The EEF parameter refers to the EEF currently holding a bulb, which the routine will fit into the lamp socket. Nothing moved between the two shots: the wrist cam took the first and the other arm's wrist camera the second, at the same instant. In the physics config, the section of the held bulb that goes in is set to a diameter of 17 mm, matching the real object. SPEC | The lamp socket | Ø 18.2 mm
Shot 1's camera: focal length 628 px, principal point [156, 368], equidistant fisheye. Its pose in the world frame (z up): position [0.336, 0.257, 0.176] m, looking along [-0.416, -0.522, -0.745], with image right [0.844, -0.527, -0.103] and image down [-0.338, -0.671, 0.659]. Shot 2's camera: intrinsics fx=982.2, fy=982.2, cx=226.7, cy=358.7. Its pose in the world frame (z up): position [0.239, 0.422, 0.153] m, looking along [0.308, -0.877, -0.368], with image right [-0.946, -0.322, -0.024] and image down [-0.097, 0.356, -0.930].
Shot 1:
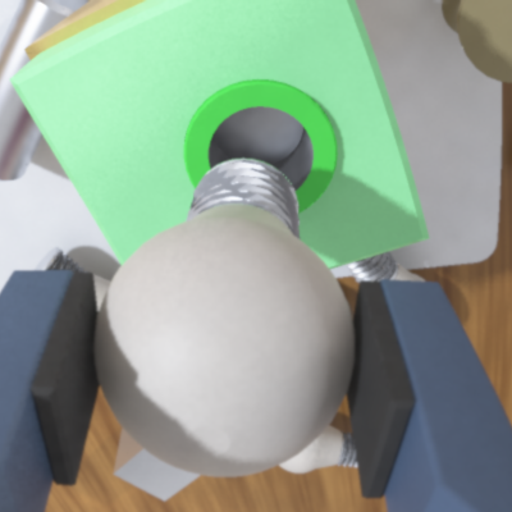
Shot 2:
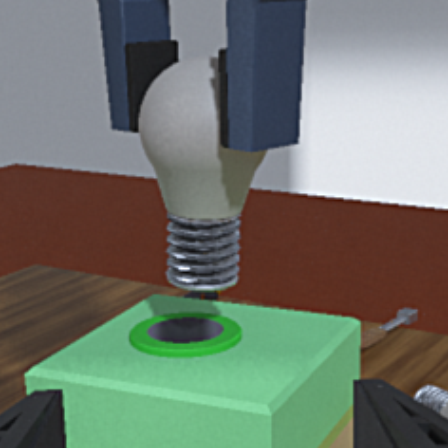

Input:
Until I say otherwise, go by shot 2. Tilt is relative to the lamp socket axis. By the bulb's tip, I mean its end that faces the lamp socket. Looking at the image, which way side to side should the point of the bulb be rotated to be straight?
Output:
Right
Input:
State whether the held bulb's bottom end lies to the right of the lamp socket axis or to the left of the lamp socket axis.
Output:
Right
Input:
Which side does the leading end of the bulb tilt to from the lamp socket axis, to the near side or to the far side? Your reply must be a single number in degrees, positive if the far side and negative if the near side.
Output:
+3.6
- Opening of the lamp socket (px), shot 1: [261, 156]
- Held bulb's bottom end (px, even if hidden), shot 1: [245, 204]
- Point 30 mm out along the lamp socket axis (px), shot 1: [269, 242]
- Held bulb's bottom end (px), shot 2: [202, 279]
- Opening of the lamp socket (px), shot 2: [185, 329]
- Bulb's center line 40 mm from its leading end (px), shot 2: [206, 104]
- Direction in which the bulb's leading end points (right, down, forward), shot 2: [-0.03, 0.91, 0.42]
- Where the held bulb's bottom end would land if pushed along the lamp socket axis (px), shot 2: [204, 329]
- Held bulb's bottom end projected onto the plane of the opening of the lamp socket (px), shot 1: [244, 174]
